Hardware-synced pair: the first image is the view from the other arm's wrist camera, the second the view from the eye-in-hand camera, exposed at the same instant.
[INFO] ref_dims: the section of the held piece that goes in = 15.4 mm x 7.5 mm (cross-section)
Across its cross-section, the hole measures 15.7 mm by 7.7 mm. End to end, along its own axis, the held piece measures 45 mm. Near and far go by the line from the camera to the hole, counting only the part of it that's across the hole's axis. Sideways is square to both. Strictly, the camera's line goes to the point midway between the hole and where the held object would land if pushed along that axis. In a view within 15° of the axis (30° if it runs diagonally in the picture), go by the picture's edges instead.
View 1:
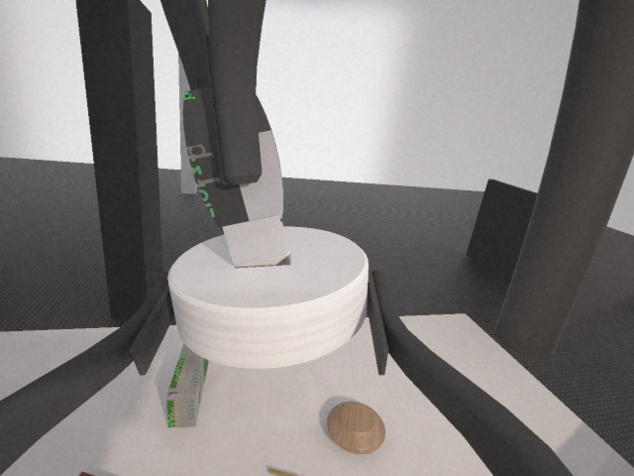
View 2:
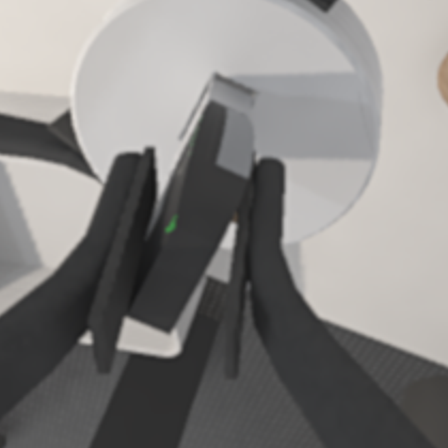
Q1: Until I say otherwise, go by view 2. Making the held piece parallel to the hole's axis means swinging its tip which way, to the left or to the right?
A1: right
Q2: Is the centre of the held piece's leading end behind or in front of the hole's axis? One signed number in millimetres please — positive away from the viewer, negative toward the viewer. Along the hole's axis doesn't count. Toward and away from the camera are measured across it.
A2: +0.1
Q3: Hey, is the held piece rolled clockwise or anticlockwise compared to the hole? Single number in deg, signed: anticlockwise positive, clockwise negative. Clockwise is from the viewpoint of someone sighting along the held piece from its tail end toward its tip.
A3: +1
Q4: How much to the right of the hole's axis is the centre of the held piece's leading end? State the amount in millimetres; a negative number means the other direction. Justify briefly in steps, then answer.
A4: Tip at [215, 121], hole at [217, 117]
Gap along the axis ≈ 1.5 mm
Pushed straight in, it lands at [217, 117]
Its miss has a component of 0.4 px to the left
Scale that way ≈ 5.64 px/mm
Offset = 0.4 / 5.64 = 0.1 mm
=> -0.1
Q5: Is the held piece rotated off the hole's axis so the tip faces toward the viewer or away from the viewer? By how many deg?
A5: 9° away
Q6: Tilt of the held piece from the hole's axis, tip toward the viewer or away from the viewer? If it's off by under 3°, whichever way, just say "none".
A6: away
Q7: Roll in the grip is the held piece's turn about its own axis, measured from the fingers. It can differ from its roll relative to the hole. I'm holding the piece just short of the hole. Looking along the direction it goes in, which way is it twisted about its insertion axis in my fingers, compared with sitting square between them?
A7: Clockwise
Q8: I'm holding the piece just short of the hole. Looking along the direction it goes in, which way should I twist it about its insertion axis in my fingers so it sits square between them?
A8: Counterclockwise
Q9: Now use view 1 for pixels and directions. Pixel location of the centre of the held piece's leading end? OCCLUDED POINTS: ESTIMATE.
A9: [261, 255]
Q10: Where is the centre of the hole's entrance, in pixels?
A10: [261, 260]
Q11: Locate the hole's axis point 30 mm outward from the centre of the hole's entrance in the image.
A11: [252, 153]
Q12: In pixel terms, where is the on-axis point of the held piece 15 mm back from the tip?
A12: [248, 205]
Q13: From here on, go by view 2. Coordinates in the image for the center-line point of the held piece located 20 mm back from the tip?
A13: [200, 178]
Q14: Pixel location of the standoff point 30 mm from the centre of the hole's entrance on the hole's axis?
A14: [170, 227]
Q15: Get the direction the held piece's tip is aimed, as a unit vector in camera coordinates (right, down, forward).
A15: [0.04, -0.39, 0.92]
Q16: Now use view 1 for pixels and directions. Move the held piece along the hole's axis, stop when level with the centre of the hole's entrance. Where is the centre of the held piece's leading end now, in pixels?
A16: [262, 260]
